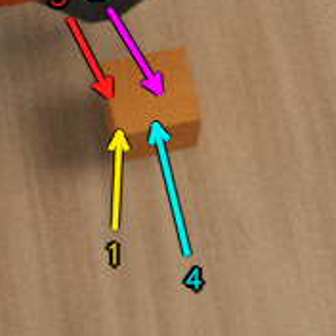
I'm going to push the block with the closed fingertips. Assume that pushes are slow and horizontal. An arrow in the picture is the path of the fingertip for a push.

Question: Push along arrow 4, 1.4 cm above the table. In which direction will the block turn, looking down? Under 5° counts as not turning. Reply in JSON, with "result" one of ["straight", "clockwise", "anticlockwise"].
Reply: {"result": "straight"}
